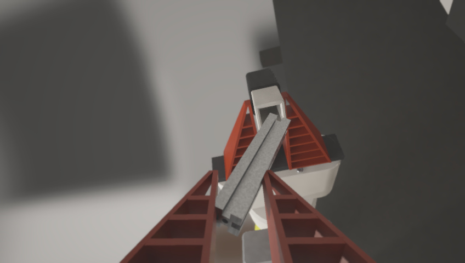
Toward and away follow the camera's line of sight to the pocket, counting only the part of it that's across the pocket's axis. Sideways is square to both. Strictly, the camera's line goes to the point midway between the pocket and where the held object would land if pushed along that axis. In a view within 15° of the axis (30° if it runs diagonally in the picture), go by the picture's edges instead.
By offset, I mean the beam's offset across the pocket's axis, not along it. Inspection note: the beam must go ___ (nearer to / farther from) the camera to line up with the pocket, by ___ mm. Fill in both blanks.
Nearer to, 1 mm
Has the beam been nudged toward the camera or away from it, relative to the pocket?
Away from it
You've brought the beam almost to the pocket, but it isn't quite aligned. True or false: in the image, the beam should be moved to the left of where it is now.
True
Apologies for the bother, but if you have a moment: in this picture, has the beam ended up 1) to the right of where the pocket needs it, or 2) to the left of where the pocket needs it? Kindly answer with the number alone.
1
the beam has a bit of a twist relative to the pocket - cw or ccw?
cw
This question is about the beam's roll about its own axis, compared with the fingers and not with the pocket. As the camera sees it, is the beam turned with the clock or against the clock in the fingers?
with
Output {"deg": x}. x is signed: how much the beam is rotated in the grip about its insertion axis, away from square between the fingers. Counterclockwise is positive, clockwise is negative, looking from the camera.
{"deg": -7.6}
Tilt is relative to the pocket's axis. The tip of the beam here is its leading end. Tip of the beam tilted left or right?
Right
